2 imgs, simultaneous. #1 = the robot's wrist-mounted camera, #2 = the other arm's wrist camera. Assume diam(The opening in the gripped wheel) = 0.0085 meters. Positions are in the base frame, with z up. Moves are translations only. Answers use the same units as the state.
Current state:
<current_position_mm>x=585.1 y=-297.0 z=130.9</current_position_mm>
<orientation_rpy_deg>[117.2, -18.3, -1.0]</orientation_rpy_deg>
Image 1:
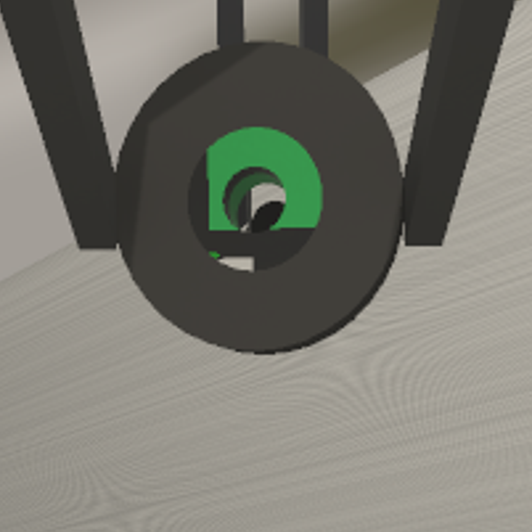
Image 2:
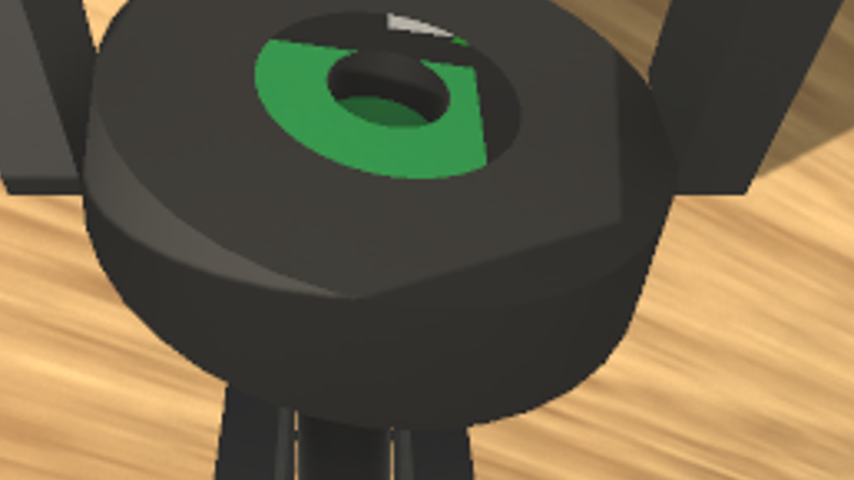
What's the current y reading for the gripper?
-297.0
